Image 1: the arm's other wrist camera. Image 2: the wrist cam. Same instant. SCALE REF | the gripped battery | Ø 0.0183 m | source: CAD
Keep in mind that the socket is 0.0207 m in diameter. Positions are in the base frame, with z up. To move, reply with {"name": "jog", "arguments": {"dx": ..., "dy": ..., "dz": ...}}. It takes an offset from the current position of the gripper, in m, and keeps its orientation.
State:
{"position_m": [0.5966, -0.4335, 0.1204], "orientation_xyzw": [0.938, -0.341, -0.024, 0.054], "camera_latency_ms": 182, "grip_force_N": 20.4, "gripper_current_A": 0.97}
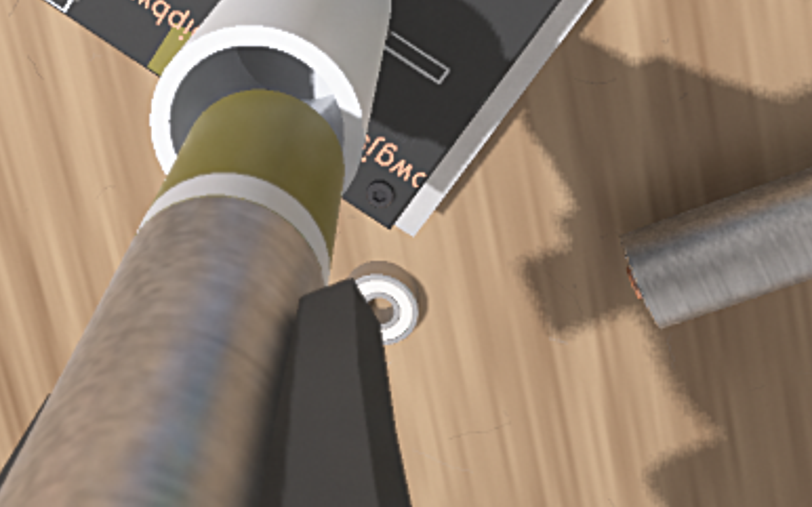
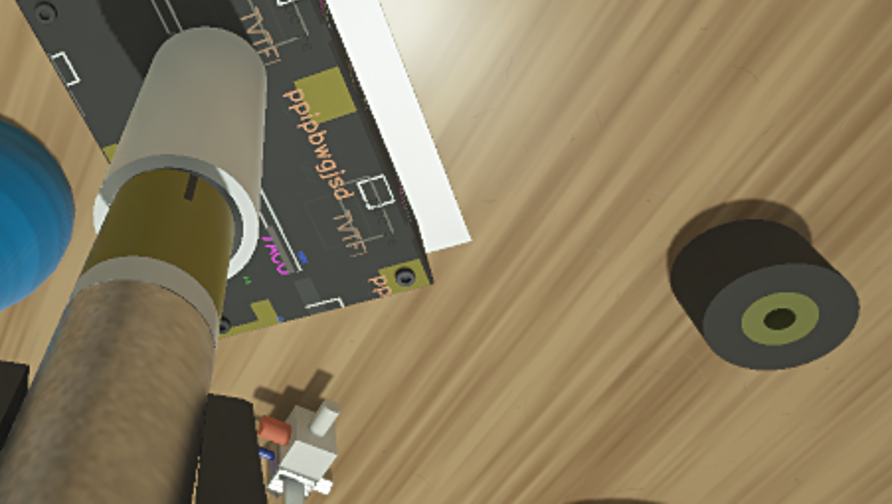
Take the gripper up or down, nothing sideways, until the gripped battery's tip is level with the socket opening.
{"name": "jog", "arguments": {"dx": 0.0000, "dy": 0.0000, "dz": -0.0031}}
